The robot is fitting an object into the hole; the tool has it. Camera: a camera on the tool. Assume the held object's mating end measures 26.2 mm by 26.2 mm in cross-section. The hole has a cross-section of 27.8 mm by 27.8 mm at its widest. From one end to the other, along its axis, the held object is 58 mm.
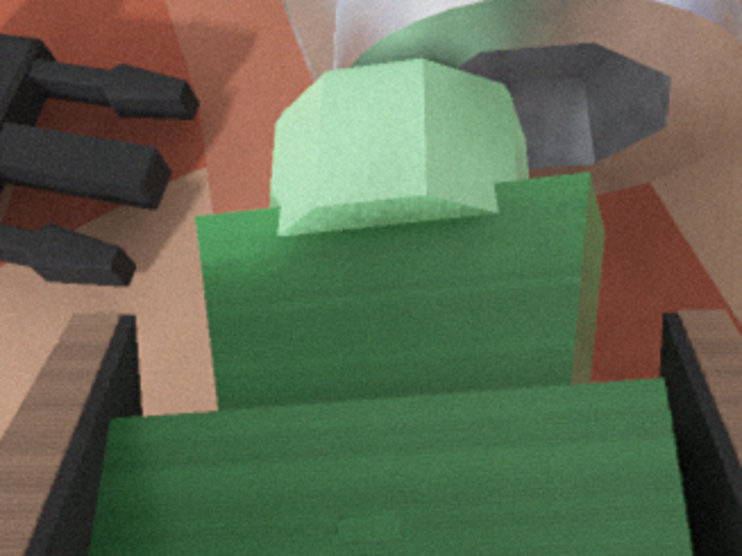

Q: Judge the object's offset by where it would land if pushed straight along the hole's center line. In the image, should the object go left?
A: No

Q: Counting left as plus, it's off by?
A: 16 mm

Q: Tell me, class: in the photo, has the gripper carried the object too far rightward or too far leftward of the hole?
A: It has carried it too far leftward.
